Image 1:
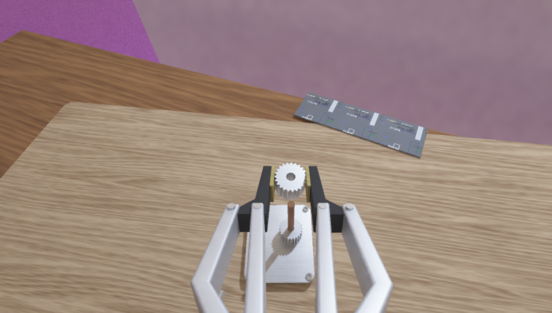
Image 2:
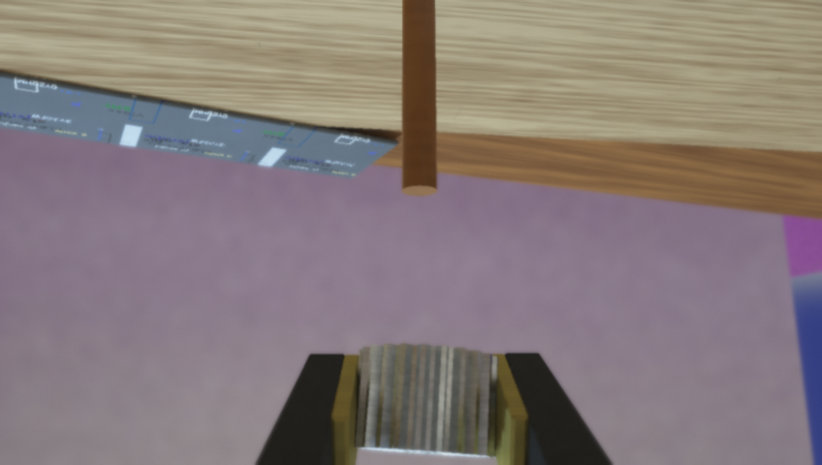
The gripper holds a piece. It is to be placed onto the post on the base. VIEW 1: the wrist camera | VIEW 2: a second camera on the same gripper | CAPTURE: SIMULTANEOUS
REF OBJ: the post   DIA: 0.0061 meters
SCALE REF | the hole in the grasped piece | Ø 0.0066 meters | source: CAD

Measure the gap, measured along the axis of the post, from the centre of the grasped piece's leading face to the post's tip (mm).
28
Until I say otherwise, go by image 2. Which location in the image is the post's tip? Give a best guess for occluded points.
[419, 190]
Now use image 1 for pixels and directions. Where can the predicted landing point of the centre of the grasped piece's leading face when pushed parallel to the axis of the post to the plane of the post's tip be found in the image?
[289, 203]
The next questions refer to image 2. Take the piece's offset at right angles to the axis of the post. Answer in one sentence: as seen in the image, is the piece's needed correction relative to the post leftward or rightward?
Its needed correction is leftward.
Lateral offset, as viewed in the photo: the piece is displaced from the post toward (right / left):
Right
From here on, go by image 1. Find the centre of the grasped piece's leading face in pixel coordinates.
[289, 186]
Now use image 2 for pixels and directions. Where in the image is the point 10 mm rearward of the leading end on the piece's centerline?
[425, 418]
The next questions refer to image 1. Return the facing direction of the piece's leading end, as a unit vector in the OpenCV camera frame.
[-0.04, 0.53, 0.85]
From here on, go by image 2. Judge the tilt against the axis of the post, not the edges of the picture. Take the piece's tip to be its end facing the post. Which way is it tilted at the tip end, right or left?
right
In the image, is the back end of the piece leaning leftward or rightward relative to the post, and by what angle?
Leftward, 4°
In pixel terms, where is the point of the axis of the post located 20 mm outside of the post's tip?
[419, 307]
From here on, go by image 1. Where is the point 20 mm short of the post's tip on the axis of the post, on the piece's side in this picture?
[291, 192]
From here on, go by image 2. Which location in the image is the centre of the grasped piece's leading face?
[428, 355]
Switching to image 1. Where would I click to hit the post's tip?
[291, 204]
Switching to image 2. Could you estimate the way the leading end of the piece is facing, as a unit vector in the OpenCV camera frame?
[0.07, -0.95, 0.31]
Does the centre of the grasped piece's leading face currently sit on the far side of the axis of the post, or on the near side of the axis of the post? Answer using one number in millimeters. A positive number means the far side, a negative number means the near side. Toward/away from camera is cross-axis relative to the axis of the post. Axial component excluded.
1
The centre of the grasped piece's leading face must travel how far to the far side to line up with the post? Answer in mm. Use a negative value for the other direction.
-1
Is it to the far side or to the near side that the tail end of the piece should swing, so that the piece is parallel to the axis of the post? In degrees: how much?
4 deg to the far side
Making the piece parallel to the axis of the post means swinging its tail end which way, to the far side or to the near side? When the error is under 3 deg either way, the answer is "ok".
Far side
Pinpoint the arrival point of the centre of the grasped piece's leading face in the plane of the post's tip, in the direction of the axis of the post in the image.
[427, 192]
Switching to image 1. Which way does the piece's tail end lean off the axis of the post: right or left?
Right
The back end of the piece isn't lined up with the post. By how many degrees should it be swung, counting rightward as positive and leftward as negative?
-4°
